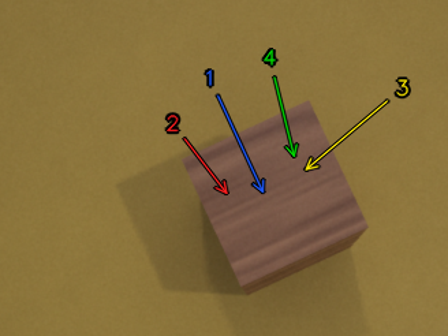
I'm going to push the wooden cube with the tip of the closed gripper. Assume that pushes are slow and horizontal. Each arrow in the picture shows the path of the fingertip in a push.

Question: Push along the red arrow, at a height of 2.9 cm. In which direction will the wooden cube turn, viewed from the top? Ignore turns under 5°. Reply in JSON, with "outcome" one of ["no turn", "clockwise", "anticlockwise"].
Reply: {"outcome": "anticlockwise"}
